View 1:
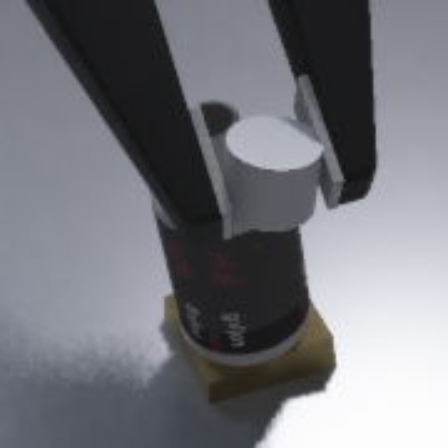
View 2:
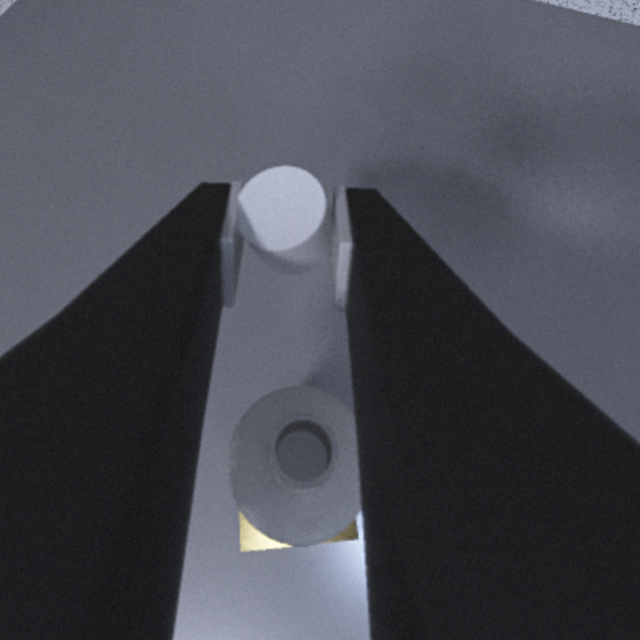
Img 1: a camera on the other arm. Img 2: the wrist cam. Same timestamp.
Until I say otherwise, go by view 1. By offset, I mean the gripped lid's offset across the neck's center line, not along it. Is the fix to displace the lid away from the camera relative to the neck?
Yes

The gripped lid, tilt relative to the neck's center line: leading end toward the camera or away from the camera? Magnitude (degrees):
6° toward

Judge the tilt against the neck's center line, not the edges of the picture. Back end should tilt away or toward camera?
toward

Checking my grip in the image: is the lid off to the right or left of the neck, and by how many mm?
Right, 9 mm
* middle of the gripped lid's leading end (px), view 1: (267, 203)
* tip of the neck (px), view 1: (208, 120)
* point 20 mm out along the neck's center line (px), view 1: (193, 46)
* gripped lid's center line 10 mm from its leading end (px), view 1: (272, 160)
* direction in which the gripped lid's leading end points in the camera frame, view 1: [-0.12, 0.79, 0.60]
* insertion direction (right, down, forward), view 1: [0.08, 0.70, 0.71]
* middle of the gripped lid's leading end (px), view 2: (294, 235)
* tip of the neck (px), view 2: (303, 450)
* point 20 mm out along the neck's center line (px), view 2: (308, 433)
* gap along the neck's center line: 10 mm
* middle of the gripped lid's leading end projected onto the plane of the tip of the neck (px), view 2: (293, 255)
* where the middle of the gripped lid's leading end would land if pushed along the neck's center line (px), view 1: (274, 241)
